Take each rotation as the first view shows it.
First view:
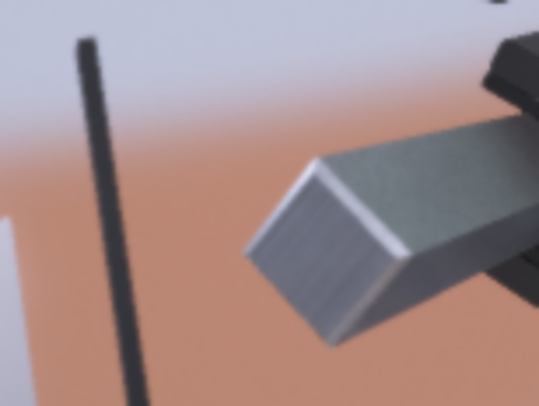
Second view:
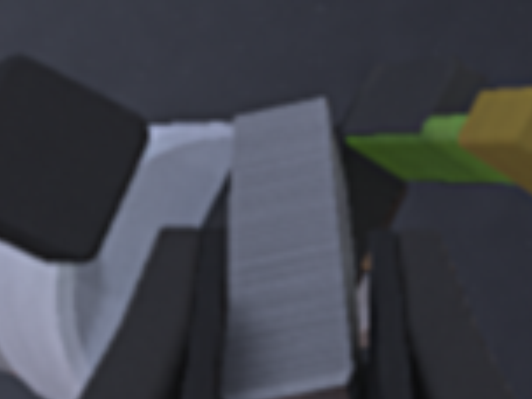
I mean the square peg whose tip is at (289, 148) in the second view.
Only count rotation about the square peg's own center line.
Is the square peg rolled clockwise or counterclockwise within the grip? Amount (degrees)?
13 deg clockwise
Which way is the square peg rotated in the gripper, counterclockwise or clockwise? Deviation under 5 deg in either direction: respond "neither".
Clockwise
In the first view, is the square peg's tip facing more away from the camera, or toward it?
Toward
